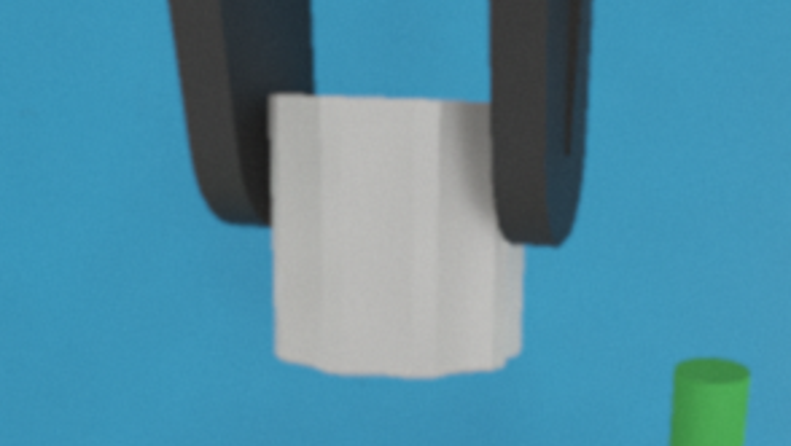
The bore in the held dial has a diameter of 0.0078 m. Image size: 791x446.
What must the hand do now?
Tilt the held dial's tail end 9 degrees to the near side, pivoting on its leading end. Move the held dial 30.6 mm right and 1.6 mm to the far side. Then push it straight on.
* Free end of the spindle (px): x=712, y=370
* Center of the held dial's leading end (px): x=398, y=352
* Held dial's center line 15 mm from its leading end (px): x=398, y=194
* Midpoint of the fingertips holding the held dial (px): x=399, y=229
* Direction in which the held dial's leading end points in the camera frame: [-0.03, 0.96, 0.29]
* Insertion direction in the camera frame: [0.00, 0.90, 0.44]
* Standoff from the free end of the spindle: 1.9 mm
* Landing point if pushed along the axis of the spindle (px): x=398, y=371
